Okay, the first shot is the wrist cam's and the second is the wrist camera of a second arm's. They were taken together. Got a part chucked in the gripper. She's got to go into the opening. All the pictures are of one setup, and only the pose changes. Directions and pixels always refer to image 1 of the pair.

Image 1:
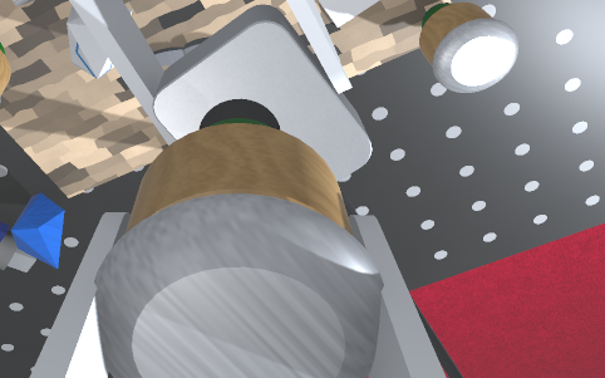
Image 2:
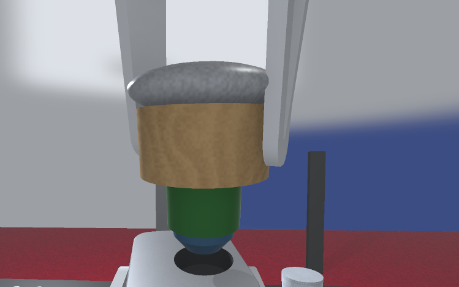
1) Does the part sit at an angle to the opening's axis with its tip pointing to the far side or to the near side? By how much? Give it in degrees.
0°

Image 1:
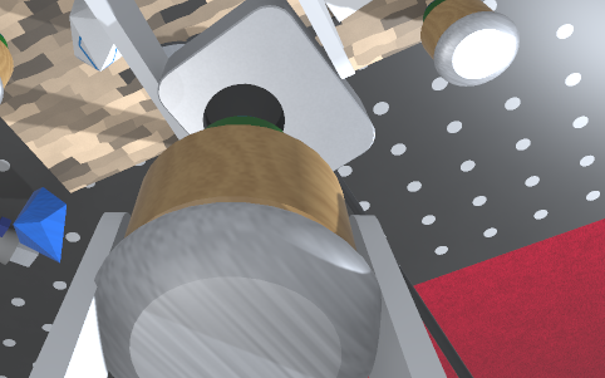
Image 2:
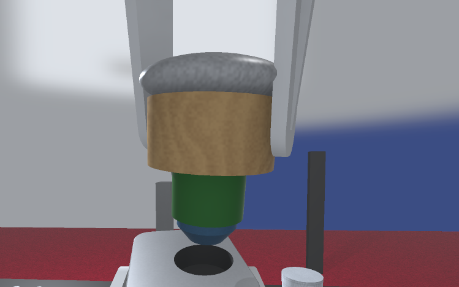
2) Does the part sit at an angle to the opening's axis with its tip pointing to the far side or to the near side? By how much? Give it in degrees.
Near side, 2°

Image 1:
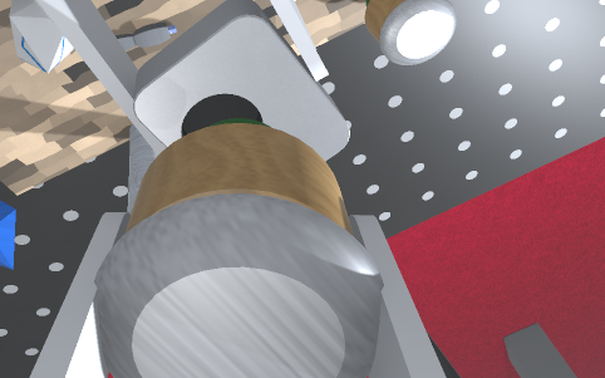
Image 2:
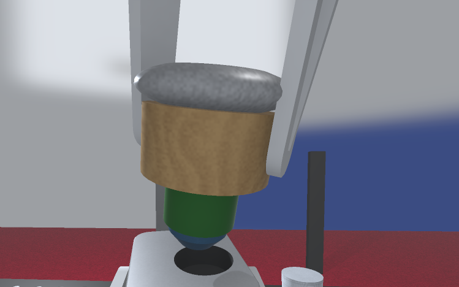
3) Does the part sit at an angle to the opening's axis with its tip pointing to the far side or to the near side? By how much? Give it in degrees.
Far side, 4°

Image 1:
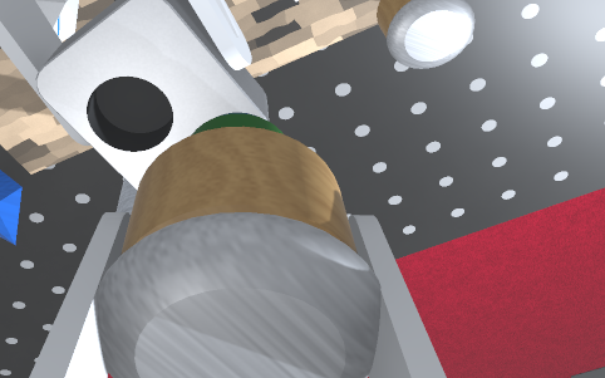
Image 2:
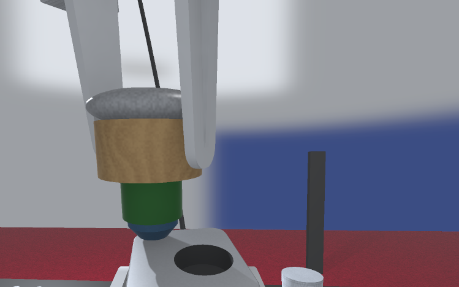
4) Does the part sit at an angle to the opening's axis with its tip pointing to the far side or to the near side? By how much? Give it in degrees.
Near side, 2°

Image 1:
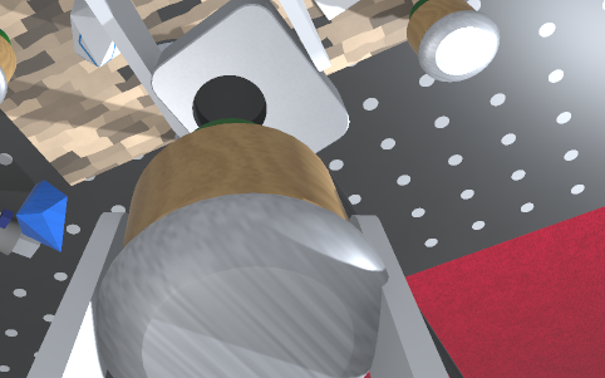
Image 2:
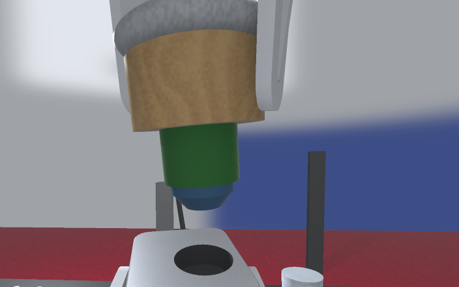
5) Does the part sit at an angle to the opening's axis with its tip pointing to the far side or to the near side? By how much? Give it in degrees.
0°

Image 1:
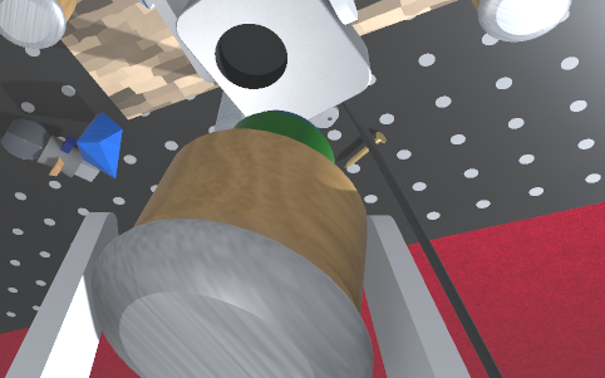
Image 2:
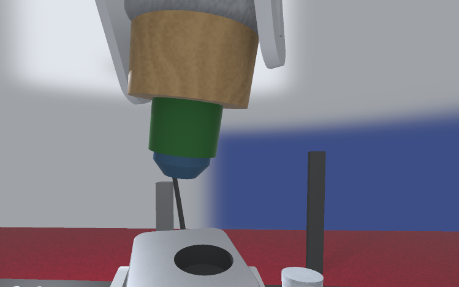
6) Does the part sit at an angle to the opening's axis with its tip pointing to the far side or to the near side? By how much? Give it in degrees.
Near side, 4°
